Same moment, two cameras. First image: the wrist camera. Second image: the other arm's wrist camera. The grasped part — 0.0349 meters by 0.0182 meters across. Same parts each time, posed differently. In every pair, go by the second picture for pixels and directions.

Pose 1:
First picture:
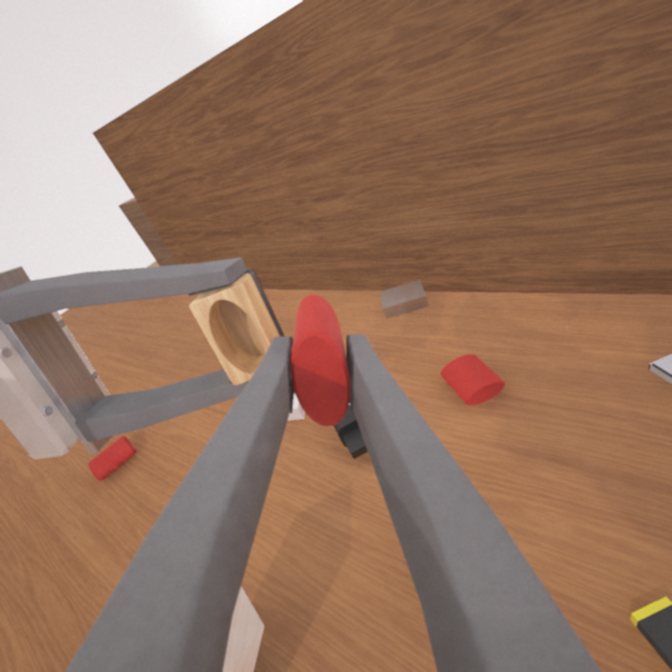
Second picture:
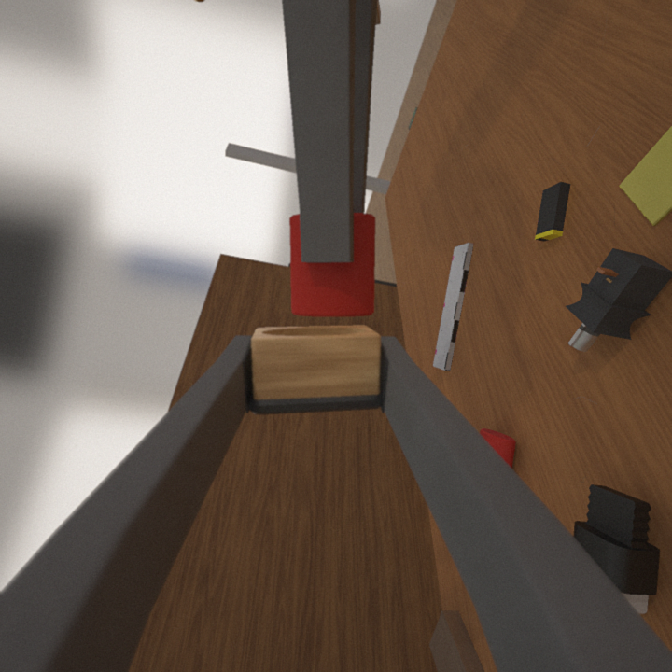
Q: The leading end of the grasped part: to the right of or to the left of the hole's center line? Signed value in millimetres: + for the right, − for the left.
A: 6.7
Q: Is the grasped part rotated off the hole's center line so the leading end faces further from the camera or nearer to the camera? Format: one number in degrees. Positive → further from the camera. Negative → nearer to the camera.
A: 0
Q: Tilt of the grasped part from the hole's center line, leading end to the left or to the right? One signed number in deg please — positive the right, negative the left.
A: 0
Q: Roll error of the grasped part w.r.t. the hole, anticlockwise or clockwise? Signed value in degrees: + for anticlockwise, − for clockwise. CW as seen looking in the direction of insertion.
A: -11
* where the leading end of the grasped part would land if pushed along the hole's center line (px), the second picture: (332, 318)

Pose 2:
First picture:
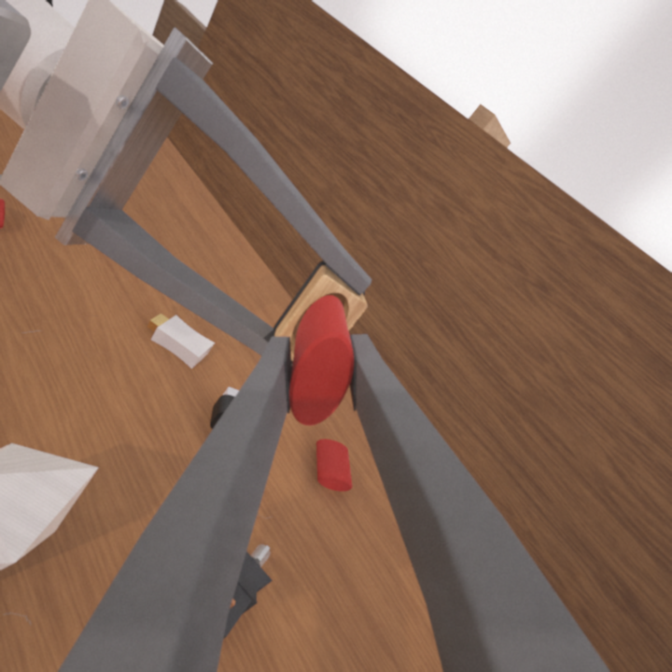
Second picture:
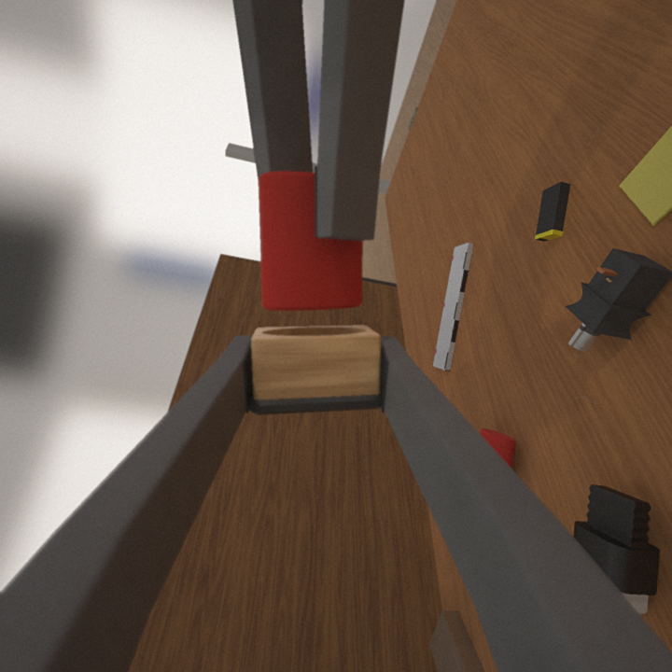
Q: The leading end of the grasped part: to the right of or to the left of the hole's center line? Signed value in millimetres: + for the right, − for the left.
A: -0.1
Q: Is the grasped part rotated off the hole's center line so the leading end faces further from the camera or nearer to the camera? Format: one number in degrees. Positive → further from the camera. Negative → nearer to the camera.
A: 0
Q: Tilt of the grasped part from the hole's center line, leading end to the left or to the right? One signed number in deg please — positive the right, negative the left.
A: 0
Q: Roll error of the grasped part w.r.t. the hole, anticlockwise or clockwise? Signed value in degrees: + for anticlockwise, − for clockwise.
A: 17
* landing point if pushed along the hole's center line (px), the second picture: (314, 331)
